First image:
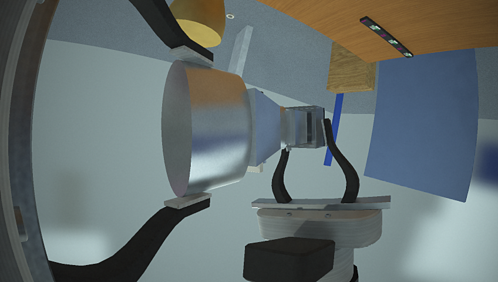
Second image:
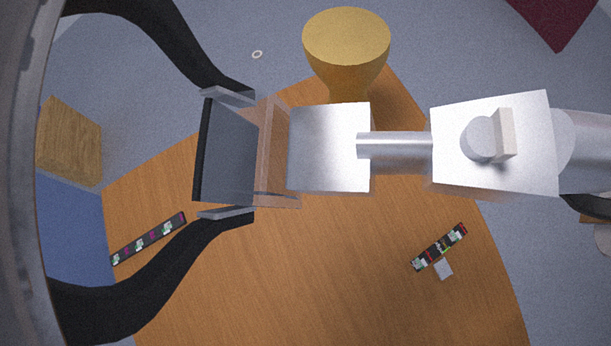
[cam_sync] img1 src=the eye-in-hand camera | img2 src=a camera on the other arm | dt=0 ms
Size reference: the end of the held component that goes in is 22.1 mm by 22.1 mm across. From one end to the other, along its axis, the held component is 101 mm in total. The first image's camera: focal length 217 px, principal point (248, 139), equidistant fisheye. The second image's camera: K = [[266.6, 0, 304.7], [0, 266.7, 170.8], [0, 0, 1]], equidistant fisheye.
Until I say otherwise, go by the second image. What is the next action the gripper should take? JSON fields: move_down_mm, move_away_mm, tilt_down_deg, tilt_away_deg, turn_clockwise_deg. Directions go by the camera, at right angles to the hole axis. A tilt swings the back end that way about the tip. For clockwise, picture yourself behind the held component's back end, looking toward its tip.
{"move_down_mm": 0.2, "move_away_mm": 0.3, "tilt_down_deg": 0, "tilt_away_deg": 0, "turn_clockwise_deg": 0}
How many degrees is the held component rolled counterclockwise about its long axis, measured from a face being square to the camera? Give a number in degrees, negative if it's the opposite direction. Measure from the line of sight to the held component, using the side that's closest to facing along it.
-12
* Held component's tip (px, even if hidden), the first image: (293, 127)
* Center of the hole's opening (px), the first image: (296, 127)
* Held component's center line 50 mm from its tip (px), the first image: (254, 127)
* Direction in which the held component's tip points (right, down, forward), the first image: [0.61, -0.05, 0.79]
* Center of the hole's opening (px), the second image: (288, 156)
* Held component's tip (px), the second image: (301, 155)
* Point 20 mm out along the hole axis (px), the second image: (354, 155)
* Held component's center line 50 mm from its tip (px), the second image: (473, 155)
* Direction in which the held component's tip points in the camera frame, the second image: [-0.95, -0.01, 0.32]
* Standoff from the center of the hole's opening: 4 mm
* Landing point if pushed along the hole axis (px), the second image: (287, 155)
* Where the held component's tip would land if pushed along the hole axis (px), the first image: (296, 127)
